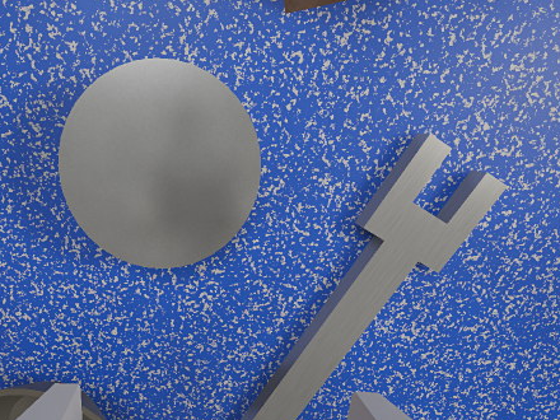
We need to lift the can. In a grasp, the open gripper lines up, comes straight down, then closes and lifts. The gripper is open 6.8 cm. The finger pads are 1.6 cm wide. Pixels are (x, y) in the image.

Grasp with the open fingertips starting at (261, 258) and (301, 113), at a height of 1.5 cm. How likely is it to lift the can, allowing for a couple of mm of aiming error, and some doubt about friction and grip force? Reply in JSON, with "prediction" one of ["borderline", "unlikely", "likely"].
{"prediction": "unlikely"}
